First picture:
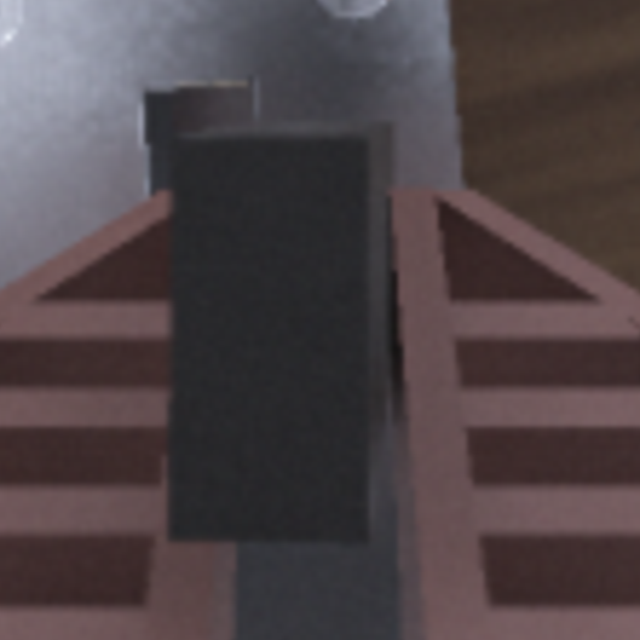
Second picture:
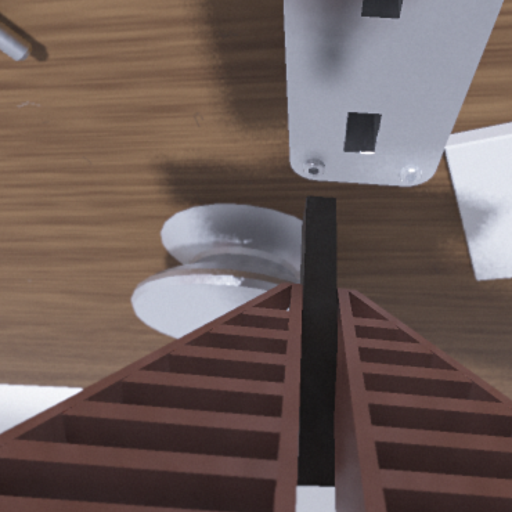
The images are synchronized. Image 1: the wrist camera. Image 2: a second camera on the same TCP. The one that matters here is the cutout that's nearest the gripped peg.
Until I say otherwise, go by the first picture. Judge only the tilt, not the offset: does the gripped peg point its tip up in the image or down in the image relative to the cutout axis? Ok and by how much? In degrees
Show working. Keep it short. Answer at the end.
Tip at (341, 227)
30 mm back along its center line: (302, 287)
If it were straight, that would be at (352, 319)
The difference has a component of 32.2 px up in the image
At about 30.7 px/mm, that's 32.2 / 30.7 = 1.0 mm
Its rear end leans asin(1.0 / 30) = 2° that way, so its tip points down in the image
Final answer: Down, 2°
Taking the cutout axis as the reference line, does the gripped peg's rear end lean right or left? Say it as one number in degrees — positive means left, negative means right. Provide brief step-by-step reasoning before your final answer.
Tip at (341, 227)
30 mm back along its center line: (302, 287)
If it were straight, that would be at (352, 319)
The difference has a component of 50.5 px left
At about 30.38 px/mm, that's 50.5 / 30.38 = 1.7 mm
Its rear end leans asin(1.7 / 30) = 3° that way, so its tip points right
Final answer: 3
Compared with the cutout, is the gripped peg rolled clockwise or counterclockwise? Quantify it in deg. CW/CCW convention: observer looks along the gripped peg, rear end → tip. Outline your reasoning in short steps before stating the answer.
Across its tip, its midline runs from (287, 227) to (395, 228)
Matched to the cutout, that would run from (288, 232) to (394, 223)
So it's rolled about 5° clockwise
Final answer: Clockwise, 5°
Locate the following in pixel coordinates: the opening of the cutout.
(204, 185)
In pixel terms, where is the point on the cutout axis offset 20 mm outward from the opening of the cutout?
(180, 217)
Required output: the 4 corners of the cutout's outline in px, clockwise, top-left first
(141, 90), (252, 81), (268, 281), (156, 290)
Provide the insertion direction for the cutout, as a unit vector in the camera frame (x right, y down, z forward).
[0.00, 0.06, 1.00]
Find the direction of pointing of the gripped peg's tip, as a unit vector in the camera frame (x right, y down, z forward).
[0.06, 0.10, 0.99]
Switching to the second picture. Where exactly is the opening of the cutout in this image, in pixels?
(361, 133)
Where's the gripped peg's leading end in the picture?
(318, 211)
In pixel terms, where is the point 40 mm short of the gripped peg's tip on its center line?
(314, 457)
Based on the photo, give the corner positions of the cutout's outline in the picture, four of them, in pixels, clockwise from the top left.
(348, 112), (381, 114), (374, 153), (343, 151)
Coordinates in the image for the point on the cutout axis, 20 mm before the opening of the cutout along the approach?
(360, 214)
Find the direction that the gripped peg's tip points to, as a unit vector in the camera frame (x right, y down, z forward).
[0.01, -0.87, 0.49]
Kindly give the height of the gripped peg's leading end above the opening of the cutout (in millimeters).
20.6 mm
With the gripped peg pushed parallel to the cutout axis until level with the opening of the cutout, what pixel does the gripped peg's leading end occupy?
(324, 127)
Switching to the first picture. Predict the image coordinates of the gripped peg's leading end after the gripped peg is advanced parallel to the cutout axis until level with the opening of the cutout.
(337, 193)
